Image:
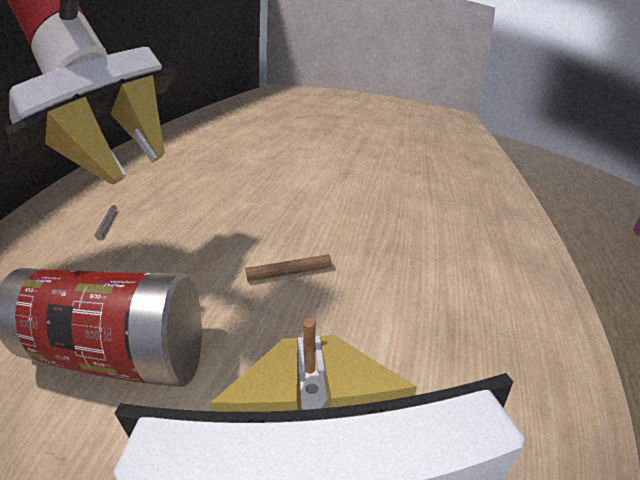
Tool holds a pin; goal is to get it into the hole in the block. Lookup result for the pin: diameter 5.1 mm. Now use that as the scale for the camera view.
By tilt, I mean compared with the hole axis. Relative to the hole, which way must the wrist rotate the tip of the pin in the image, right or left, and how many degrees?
Right, 2 degrees

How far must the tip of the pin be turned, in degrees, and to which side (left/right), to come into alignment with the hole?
2 degrees, right

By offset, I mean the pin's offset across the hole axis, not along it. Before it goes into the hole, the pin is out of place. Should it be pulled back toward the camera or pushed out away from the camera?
Pulled back

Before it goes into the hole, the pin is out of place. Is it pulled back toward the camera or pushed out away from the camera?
Pushed out

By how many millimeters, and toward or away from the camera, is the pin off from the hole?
5 mm away from the camera.

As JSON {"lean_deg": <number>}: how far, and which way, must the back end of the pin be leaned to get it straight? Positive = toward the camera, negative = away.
{"lean_deg": 2}

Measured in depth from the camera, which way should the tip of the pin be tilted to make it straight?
Away from the camera

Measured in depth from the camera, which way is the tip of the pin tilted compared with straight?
Toward the camera
